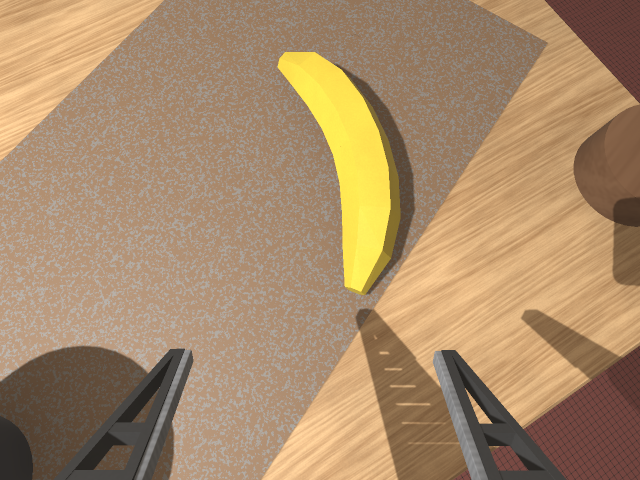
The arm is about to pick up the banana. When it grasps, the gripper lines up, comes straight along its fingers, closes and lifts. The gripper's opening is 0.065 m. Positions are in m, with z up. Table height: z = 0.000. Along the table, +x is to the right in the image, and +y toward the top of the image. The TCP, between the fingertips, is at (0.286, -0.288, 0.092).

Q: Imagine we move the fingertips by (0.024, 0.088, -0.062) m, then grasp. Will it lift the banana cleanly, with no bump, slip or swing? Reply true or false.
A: false

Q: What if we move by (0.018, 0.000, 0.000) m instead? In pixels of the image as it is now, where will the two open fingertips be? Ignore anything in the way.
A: (261, 354) and (500, 355)

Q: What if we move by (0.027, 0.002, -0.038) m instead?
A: (298, 346) and (476, 347)

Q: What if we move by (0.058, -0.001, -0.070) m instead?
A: (371, 354) and (518, 355)

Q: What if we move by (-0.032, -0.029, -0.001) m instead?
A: (56, 474) and (314, 474)

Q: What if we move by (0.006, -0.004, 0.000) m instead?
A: (214, 371) and (456, 372)

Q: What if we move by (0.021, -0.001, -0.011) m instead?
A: (276, 357) and (494, 358)
